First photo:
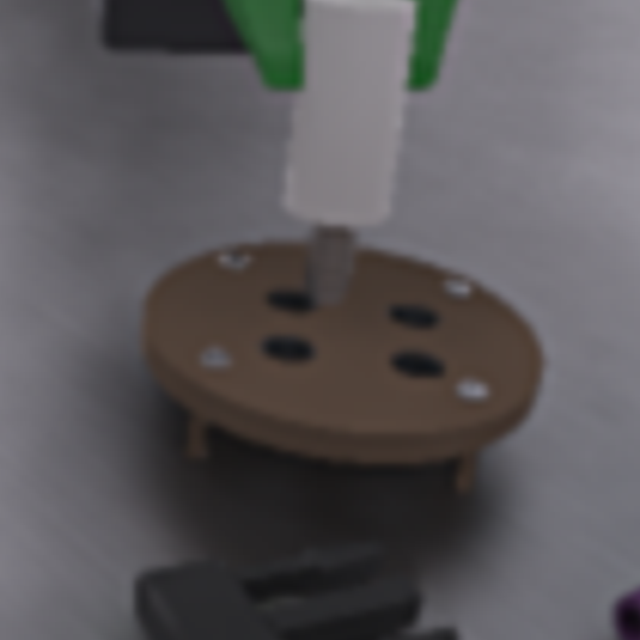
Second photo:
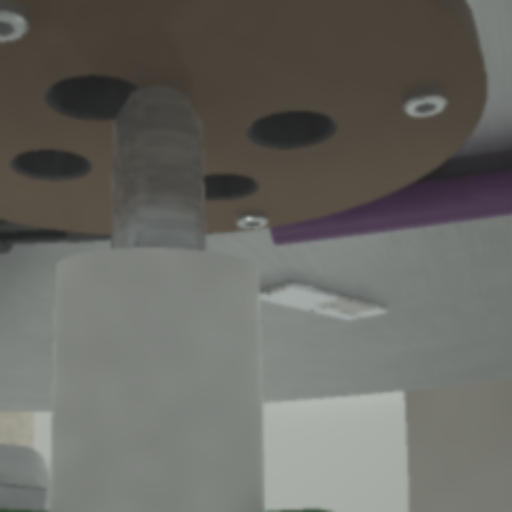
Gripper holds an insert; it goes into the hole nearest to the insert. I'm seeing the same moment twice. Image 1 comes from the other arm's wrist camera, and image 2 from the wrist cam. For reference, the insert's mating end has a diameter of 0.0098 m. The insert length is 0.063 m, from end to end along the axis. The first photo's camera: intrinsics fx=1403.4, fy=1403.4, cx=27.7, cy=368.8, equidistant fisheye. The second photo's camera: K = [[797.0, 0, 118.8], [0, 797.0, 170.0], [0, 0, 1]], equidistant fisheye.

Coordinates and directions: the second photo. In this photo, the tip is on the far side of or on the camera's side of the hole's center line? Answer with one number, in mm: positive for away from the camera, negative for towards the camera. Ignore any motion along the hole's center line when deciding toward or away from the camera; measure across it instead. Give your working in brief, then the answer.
The second photo: tip at [157, 99], hole at [94, 99]
The first photo: tip at [324, 298], hole at [292, 300]
Let g be the gap along the axis, d the offset away from the second photo's camera, and s the offset to the right in the second photo
s ≈ 7.0 mm
In the second photo it looks -0.2 mm out along the axis: 0.89 g + 0.45 d - 0.02 s = -0.2
In the first photo it looks 1.3 mm out along the axis: 0.9 g - 0.41 d + 0.14 s = 1.3
Solving: g = 0.2 mm, d = -0.4 mm
So: -0.4
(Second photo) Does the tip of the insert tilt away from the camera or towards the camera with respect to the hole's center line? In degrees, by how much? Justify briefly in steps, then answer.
If it were straight, the insert would be seen about 63° from end-on
It's seen about 63° from end-on
Its back end leans 63 - 63 = 0°
So: 0°
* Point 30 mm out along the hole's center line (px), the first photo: [309, 163]
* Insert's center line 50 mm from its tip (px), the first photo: [353, 65]
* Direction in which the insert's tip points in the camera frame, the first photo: [-0.03, 0.87, 0.49]
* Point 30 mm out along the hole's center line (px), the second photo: [88, 368]
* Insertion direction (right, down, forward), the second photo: [0.01, -0.93, 0.37]
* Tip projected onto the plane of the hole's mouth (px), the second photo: [157, 98]
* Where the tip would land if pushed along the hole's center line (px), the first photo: [324, 298]
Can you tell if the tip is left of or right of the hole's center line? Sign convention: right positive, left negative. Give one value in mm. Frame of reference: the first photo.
6.5
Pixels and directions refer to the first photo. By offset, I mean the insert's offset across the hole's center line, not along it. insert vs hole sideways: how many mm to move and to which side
6.5 mm, left
